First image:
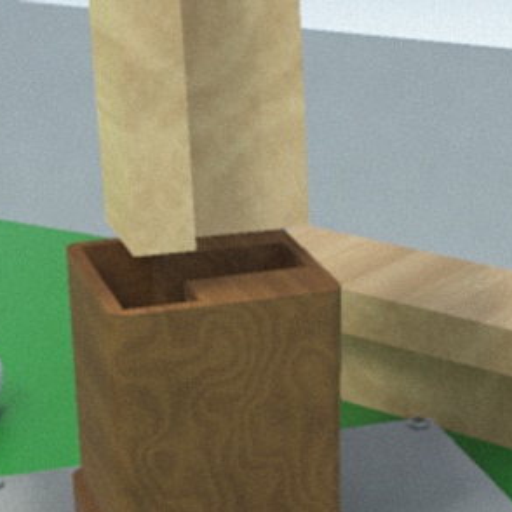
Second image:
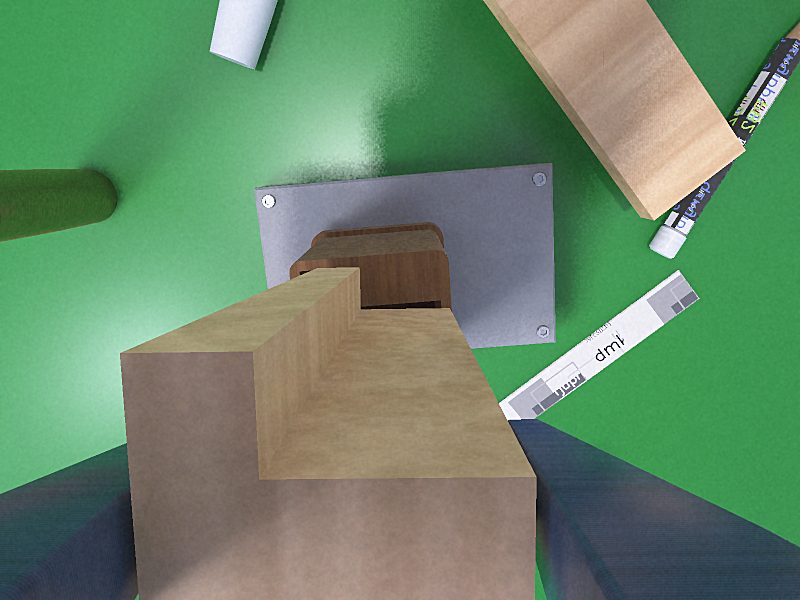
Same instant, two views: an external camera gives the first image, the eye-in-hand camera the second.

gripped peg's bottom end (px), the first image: (210, 228)
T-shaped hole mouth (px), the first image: (198, 265)
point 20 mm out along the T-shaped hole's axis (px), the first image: (195, 168)
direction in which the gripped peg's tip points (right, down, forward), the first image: [0.06, 0.94, 0.35]
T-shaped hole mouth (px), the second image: (375, 332)
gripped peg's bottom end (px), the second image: (384, 332)
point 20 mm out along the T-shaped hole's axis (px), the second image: (371, 354)
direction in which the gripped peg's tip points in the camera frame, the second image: [0.02, -0.12, 0.99]
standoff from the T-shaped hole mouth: 0.7 cm
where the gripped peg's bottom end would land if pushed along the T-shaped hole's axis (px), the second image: (385, 325)
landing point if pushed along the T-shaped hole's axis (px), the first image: (211, 260)
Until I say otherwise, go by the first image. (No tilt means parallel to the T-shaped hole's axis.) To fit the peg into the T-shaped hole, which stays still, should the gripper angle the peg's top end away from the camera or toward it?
Angle the top end 6 degrees toward the camera.
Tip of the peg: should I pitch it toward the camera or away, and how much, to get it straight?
Away, 6°
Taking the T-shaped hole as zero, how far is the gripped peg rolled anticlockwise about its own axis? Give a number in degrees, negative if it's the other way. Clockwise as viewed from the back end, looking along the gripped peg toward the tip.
-4
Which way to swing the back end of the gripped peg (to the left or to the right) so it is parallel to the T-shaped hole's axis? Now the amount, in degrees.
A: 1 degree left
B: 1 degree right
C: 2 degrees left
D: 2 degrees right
D
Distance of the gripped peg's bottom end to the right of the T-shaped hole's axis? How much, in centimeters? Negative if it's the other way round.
0.3
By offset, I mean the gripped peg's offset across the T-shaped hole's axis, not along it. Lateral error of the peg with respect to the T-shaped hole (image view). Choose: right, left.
Right
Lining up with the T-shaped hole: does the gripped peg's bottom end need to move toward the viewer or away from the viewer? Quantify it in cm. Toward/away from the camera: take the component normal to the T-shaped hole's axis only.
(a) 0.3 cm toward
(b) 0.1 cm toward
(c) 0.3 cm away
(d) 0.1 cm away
a
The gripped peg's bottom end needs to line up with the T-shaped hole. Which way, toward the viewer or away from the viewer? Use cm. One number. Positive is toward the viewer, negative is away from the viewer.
0.3
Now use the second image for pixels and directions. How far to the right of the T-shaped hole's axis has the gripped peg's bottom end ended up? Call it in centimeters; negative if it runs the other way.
0.3
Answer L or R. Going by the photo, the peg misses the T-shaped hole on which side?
R
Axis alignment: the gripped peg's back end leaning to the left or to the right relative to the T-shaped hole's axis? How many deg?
left, 1 degree
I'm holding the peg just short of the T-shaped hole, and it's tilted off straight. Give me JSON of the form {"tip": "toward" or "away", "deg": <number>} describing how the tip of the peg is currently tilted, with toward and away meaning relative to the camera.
{"tip": "away", "deg": 6}
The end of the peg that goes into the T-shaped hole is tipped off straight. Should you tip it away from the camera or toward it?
toward
